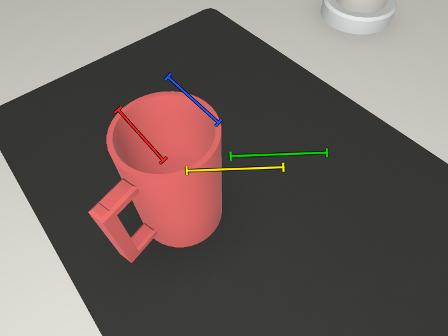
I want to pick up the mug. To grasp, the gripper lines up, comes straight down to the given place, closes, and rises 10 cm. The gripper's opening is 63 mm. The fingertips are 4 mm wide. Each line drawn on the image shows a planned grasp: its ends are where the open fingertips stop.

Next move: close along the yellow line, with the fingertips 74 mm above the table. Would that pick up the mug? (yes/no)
yes
